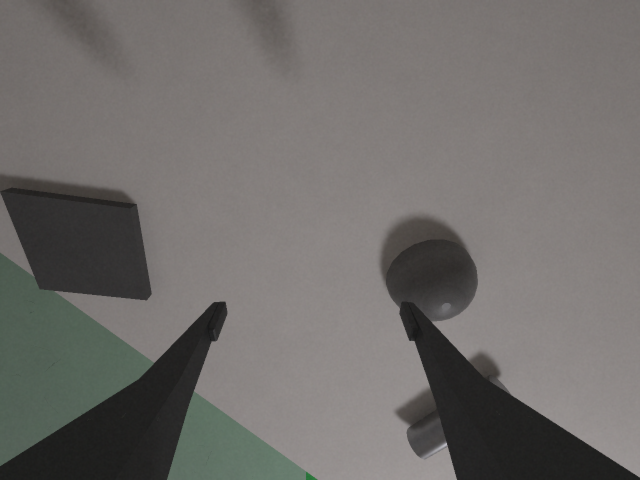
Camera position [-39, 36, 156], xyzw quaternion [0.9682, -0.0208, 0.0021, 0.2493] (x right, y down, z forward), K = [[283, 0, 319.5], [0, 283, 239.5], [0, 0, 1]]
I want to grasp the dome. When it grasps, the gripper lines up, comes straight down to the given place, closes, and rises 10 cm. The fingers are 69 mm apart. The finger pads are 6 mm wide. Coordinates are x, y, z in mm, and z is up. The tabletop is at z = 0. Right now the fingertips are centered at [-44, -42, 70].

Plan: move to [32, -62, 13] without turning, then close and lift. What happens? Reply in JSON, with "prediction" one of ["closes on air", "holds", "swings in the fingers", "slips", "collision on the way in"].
{"prediction": "slips"}
